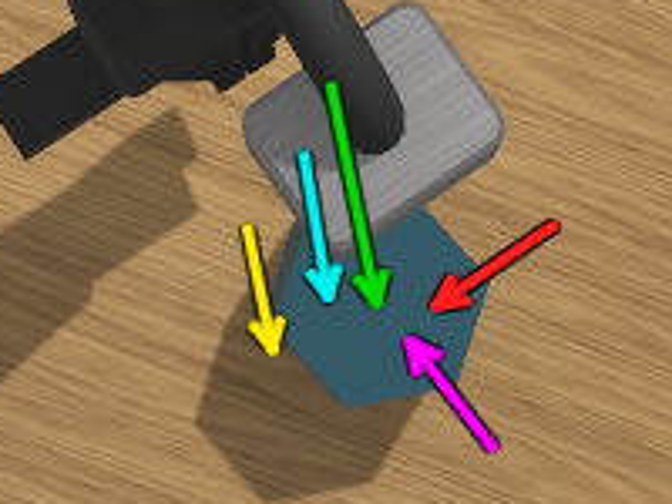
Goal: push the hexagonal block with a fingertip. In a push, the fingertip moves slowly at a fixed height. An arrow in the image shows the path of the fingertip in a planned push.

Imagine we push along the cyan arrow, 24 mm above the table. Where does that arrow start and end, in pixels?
From (303, 155) to (328, 297)

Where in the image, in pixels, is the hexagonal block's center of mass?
(373, 300)

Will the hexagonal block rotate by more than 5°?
Yes.
